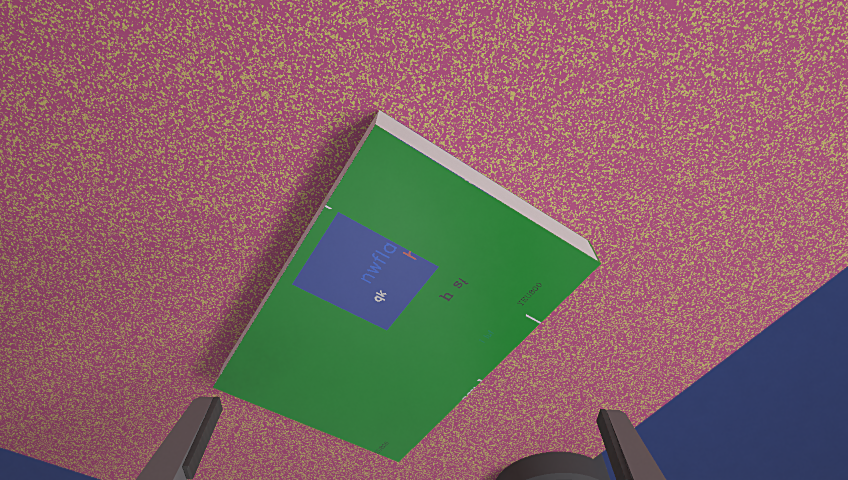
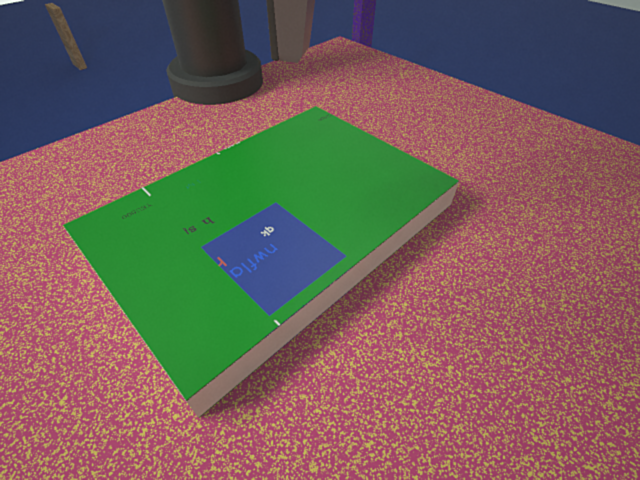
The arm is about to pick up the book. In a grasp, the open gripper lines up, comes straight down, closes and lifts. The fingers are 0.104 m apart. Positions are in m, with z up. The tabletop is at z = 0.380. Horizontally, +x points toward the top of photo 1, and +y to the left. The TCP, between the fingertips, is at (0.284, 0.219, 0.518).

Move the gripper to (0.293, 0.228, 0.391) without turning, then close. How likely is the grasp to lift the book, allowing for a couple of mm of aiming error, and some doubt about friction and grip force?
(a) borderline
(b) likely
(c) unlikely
c
